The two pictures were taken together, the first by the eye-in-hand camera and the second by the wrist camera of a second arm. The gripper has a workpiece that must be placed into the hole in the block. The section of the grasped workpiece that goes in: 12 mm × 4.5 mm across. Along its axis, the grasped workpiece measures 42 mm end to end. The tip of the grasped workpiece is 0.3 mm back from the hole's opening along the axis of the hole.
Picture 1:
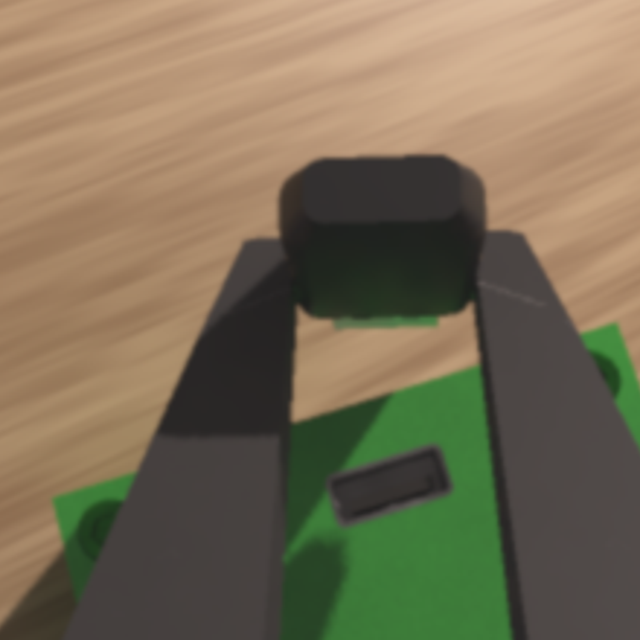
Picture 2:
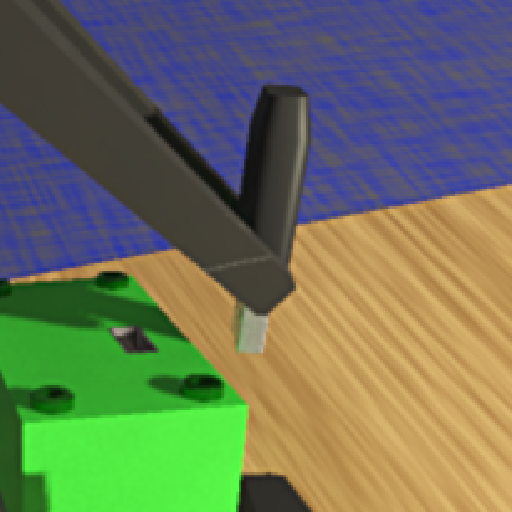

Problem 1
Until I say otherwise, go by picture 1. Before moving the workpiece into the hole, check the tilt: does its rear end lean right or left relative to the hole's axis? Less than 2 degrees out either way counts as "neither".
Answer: neither

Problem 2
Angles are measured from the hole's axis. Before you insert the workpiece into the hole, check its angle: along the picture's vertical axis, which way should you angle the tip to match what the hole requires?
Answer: Up

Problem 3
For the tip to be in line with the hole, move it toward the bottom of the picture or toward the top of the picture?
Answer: down

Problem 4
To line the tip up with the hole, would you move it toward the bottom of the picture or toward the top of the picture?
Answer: down

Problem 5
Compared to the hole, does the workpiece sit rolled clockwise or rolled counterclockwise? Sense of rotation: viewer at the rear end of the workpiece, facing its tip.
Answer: clockwise

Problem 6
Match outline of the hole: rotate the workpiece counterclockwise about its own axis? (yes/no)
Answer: yes

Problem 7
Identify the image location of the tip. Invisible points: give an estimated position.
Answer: [385, 309]

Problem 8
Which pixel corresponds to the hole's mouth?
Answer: [389, 485]

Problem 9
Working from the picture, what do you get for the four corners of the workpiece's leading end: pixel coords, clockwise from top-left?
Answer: [332, 291], [437, 288], [438, 327], [332, 330]

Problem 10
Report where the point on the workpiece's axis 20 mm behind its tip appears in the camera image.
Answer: [383, 260]

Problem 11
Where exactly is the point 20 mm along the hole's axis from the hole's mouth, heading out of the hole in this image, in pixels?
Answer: [391, 472]

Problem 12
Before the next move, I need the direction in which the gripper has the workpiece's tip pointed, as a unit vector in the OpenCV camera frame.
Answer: [0.03, 0.32, 0.95]

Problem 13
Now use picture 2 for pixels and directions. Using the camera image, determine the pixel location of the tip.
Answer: [246, 341]

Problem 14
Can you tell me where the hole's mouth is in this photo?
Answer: [133, 339]

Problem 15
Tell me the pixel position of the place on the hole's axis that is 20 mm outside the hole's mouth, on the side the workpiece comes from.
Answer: [138, 228]

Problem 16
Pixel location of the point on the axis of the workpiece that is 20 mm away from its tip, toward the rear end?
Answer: [263, 228]

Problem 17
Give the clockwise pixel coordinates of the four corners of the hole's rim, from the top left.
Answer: [111, 328], [136, 326], [156, 351], [129, 353]

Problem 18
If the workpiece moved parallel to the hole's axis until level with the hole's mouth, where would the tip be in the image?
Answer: [246, 343]

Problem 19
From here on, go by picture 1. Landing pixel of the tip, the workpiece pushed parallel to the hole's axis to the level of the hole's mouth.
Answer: [385, 310]

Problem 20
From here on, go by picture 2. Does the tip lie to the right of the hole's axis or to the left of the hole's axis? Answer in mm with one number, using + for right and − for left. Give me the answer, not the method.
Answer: +19.5

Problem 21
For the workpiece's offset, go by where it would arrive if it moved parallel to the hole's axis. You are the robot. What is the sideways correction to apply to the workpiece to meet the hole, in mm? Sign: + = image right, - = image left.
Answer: -19.5 mm
